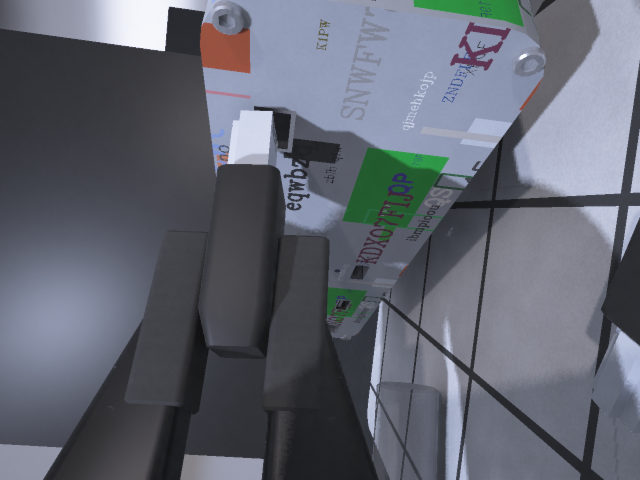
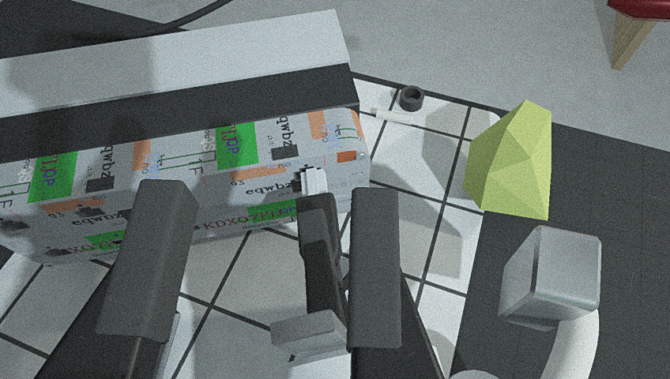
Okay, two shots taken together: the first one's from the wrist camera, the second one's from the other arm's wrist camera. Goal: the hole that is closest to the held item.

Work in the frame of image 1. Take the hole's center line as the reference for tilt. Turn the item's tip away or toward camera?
away
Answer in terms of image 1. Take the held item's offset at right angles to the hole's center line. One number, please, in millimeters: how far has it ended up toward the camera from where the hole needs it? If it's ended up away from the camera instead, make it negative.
+2.7 mm
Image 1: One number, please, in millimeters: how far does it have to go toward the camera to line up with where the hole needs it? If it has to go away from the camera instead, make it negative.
-2.7 mm
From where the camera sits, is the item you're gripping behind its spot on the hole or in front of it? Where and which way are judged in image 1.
In front
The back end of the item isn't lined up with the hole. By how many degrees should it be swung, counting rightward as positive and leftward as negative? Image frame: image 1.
-2°
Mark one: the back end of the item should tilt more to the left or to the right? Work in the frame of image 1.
left
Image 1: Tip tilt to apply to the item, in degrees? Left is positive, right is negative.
-2°
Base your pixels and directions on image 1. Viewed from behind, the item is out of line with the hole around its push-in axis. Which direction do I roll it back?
Clockwise
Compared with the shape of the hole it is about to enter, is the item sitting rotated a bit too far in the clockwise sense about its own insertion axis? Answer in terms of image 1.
No
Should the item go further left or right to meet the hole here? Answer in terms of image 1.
right
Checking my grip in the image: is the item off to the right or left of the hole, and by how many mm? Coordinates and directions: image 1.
Left, 3.1 mm
